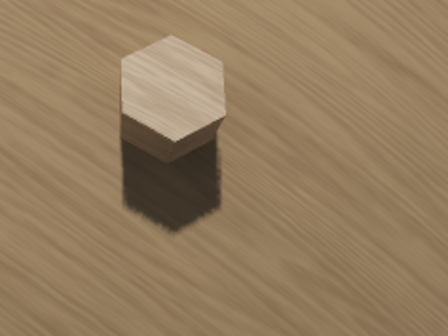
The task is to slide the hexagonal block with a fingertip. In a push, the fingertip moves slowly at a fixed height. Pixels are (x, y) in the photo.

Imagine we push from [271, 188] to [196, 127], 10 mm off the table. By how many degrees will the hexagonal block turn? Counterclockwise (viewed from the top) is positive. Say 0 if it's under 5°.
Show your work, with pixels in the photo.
In the photo, it goes mostly left.
The center of mass is at [169, 100]. Projected to the push's height, it's at [168, 104].
The push's line passes through the center of mass.
Pushing left, through the center of mass, slides it with almost no turn.
Answer: 0
